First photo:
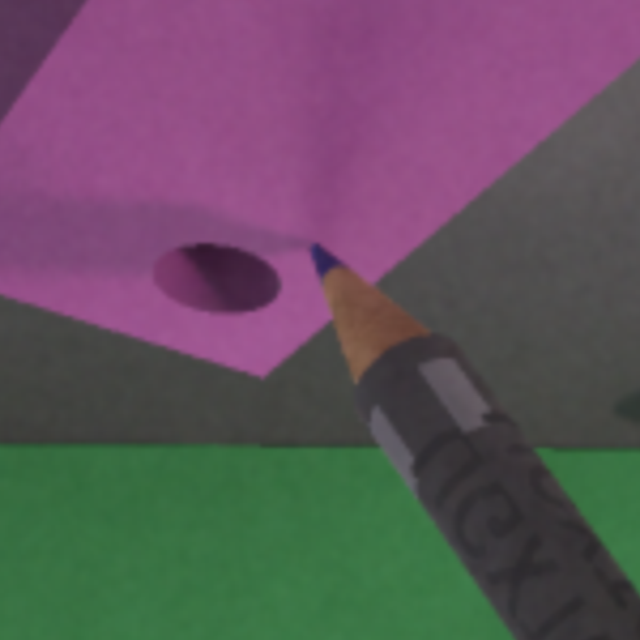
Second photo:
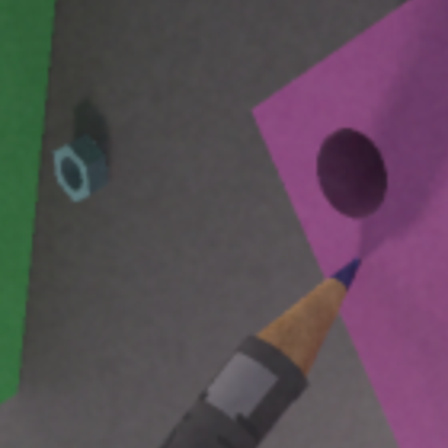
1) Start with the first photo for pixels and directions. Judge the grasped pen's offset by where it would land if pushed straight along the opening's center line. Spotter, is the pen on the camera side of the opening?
Yes

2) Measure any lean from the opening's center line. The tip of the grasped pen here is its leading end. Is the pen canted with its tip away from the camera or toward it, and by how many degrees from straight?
Tip away from the camera, 11°

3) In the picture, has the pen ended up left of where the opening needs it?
No

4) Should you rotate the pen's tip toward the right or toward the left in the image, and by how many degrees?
Toward the right, 26°

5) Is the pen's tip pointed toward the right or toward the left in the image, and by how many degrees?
Toward the left, 26°

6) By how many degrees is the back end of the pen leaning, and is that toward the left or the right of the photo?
26°, toward the right.
